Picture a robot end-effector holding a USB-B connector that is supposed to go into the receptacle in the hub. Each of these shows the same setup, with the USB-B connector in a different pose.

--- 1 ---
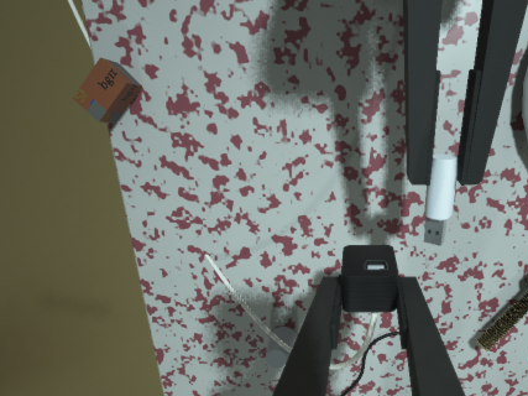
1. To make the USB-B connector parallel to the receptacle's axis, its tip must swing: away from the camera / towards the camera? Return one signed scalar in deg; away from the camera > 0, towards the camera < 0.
-3

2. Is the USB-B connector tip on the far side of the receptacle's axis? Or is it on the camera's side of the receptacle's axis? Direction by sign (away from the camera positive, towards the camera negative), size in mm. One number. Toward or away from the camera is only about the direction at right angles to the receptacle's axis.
22.9

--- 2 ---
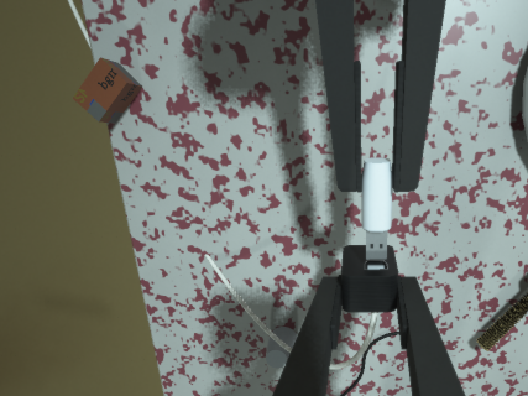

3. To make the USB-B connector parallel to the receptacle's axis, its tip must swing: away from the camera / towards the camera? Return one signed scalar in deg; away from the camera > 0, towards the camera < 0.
0

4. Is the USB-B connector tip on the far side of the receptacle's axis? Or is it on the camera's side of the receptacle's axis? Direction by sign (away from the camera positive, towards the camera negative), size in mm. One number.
0.0

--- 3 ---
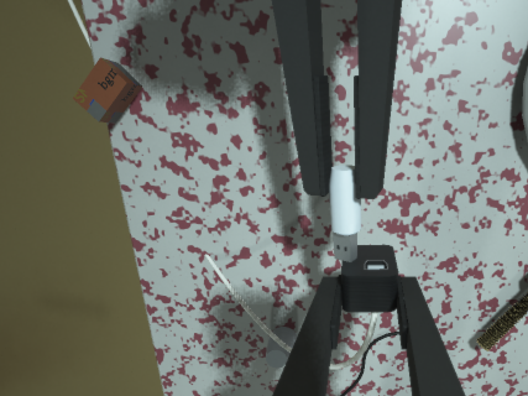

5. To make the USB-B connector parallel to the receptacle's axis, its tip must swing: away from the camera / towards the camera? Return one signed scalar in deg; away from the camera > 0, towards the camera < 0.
0

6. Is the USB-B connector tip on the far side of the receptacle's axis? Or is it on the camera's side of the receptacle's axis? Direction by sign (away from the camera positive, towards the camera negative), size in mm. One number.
6.4

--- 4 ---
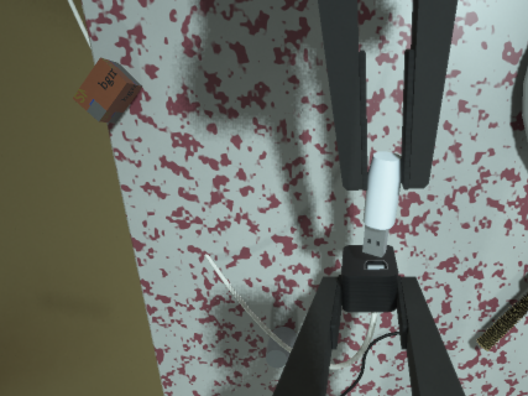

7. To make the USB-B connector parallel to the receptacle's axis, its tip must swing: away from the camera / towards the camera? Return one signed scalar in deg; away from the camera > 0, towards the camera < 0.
-7

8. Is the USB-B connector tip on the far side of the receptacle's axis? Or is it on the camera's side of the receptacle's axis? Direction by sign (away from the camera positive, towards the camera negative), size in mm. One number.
-2.1

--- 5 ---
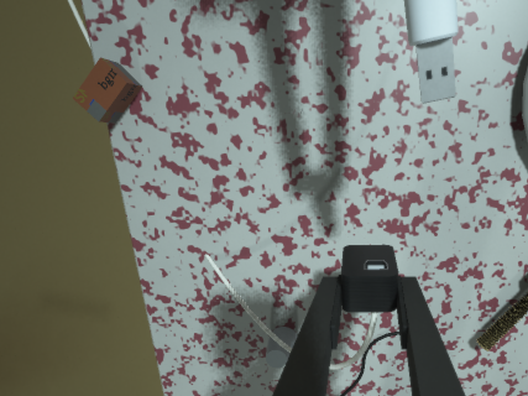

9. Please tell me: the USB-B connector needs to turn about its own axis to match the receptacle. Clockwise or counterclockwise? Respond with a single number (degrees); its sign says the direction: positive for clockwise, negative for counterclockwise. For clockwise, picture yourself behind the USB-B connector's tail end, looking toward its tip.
-6

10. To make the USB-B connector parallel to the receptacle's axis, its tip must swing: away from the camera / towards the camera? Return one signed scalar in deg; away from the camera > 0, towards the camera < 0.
-2

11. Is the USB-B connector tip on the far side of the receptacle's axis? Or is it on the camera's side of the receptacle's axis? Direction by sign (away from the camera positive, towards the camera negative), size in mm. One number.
-29.4
